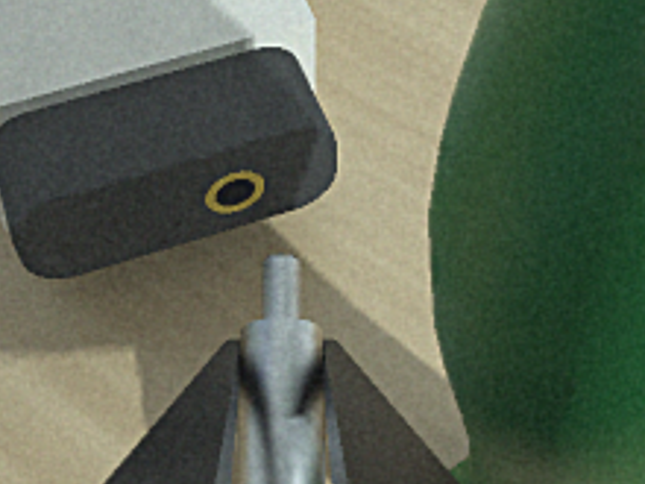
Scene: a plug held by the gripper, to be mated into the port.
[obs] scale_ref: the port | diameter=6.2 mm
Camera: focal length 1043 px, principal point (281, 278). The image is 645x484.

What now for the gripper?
Swing the plug's rear end 20.7° to the right and 7.1° nearer to the camera, pivoting on its tip. Move the plug 0.26 cm to the left and 0.19 cm nearer to the camera. Then slide it straight in.
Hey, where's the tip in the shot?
(281, 258)
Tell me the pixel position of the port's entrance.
(235, 192)
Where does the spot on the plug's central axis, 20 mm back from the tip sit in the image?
(281, 394)
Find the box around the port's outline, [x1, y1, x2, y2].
[214, 178, 255, 206]
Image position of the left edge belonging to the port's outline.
(215, 200)
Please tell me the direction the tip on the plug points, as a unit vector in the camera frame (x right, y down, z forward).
[0.00, -0.93, 0.37]
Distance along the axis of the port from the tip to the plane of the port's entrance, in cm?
1.22 cm
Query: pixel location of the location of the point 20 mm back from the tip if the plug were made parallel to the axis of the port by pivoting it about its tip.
(331, 377)
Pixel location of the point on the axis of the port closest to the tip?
(261, 258)
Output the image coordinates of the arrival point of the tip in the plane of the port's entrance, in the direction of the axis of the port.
(254, 192)
